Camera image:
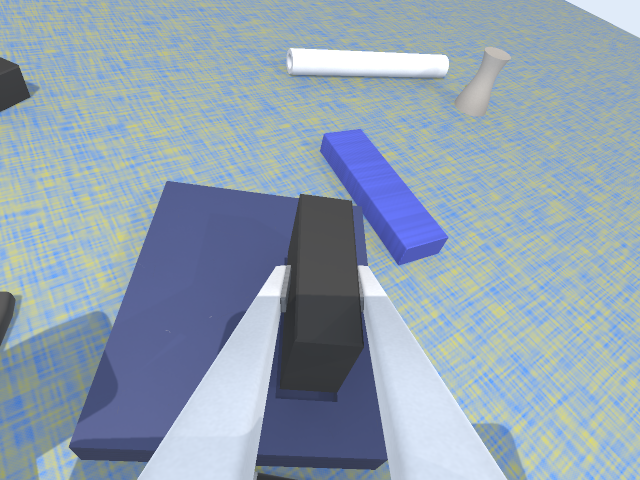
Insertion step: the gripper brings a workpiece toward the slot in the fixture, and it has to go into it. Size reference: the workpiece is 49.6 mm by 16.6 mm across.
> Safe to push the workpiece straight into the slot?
Yes. It's lined up and straight, so push it straight in.
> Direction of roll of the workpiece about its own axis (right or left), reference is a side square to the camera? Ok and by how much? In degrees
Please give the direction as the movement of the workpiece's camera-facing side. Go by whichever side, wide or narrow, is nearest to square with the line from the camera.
right, 15 degrees
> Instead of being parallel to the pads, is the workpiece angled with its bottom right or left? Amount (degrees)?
left, 11 degrees
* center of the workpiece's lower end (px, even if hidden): (309,315)
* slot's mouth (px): (308,321)
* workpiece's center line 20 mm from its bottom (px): (320,280)
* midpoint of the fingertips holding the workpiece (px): (322,270)
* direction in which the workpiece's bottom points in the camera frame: [-0.19, 0.65, 0.73]
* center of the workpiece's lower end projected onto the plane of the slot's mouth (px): (307,319)
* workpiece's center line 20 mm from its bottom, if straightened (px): (320,280)
